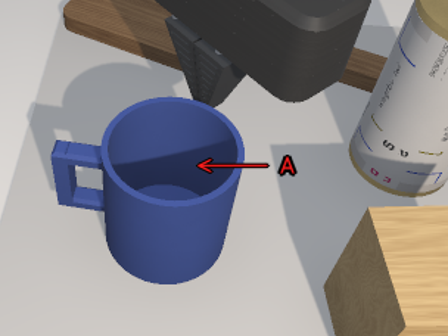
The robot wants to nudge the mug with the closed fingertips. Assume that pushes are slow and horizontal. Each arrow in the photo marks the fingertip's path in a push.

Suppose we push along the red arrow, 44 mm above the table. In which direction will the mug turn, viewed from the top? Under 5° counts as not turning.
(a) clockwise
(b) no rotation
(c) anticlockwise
c
